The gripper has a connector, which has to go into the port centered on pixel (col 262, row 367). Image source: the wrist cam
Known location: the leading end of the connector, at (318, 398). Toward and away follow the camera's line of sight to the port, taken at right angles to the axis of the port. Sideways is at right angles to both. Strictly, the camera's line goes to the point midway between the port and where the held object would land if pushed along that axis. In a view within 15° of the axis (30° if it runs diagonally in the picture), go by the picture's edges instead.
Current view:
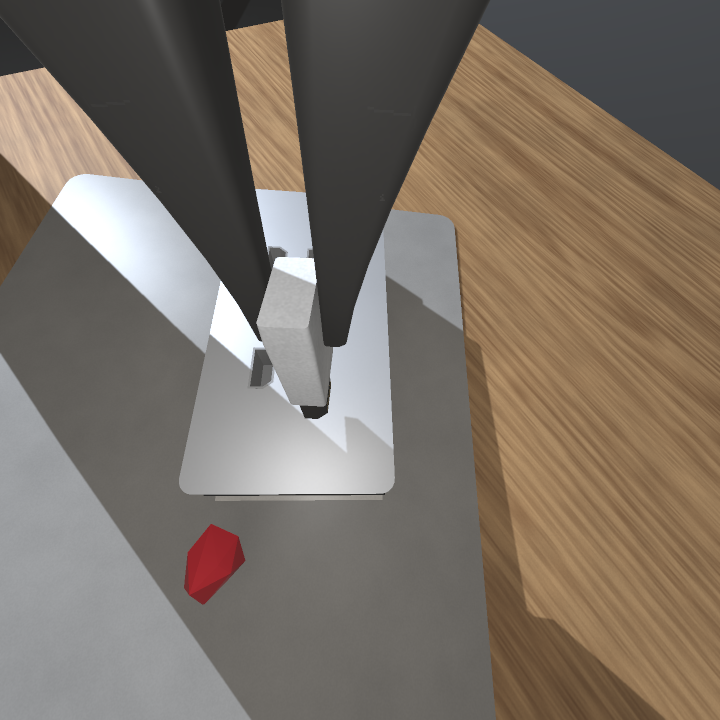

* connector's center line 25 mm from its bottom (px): (309, 360)

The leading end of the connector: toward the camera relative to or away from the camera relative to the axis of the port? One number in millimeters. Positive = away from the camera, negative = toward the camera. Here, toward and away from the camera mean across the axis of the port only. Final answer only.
-23.4

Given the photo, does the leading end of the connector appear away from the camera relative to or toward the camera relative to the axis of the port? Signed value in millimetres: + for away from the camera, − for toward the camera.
-23.4
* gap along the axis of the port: 11.5 mm

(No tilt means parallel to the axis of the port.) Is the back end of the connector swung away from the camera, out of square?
Yes
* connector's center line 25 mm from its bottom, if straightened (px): (315, 372)
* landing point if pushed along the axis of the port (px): (319, 406)
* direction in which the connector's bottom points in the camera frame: [0.00, 0.52, 0.85]

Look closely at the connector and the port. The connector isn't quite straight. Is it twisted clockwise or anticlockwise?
clockwise
